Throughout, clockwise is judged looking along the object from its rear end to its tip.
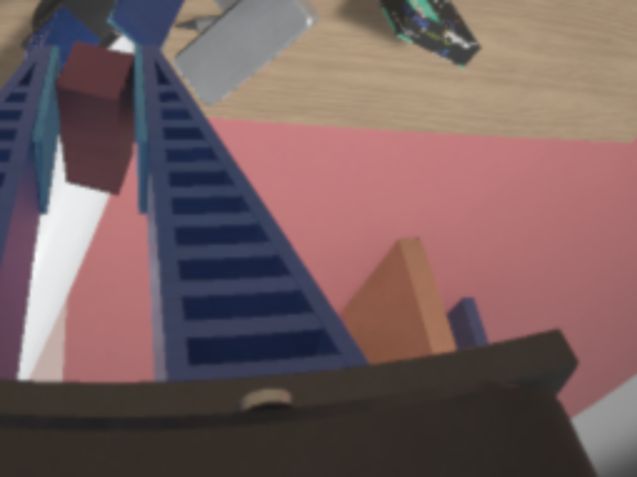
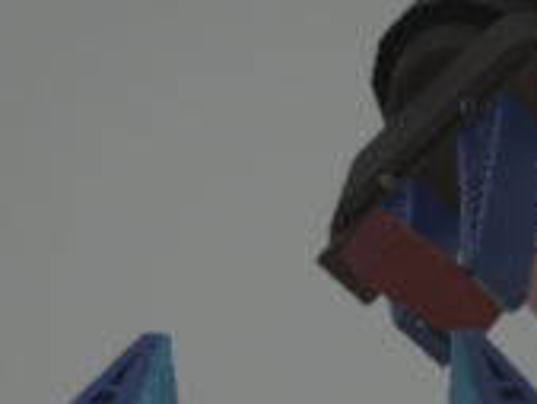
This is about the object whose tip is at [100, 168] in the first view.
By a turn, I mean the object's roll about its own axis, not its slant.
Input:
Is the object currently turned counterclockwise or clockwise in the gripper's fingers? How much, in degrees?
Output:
clockwise, 16.7°
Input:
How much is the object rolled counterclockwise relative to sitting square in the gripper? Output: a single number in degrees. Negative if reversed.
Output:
-16.7
